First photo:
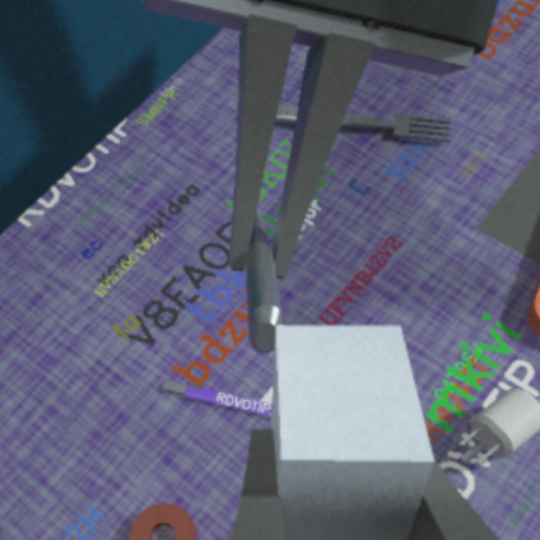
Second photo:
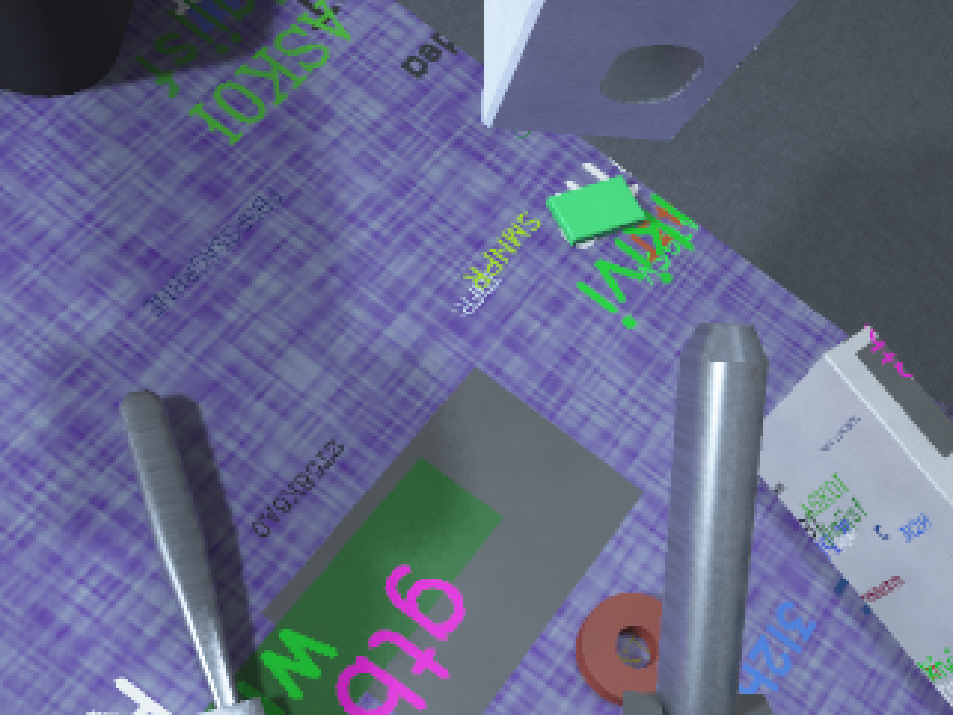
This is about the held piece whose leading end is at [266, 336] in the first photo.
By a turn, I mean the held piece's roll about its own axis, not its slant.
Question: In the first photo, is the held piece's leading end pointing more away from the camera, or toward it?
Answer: toward
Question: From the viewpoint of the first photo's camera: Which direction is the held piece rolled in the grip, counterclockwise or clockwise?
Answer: counterclockwise
